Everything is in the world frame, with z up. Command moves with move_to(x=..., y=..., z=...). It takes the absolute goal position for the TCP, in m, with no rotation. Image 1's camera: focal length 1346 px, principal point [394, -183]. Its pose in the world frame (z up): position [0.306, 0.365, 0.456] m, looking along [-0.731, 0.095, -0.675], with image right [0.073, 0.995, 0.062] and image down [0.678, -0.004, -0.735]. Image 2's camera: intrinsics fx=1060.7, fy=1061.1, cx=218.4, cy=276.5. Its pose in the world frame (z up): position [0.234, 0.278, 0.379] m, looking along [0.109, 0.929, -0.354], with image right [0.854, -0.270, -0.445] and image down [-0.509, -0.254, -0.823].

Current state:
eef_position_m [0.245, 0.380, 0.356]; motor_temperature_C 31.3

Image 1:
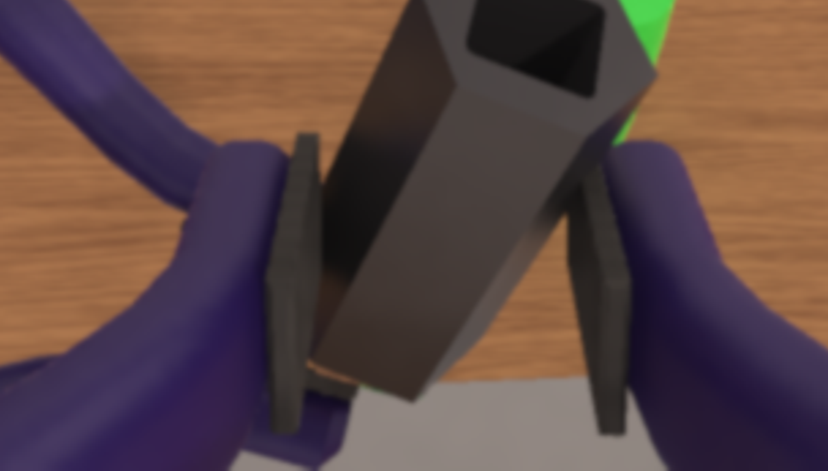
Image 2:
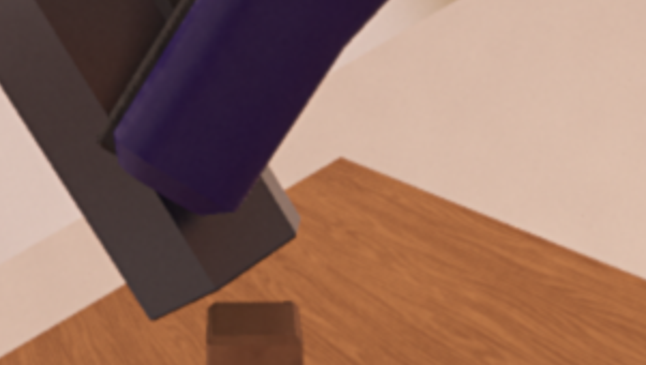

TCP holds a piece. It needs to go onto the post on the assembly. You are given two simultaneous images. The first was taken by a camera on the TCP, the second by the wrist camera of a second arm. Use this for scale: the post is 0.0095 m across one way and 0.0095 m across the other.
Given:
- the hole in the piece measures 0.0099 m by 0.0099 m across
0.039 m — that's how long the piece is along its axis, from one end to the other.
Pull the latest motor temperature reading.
31.3 C

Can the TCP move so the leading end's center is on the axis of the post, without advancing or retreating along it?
move_to(x=0.247, y=0.379, z=0.355)

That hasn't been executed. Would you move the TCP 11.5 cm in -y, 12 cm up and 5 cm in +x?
move_to(x=0.295, y=0.265, z=0.476)
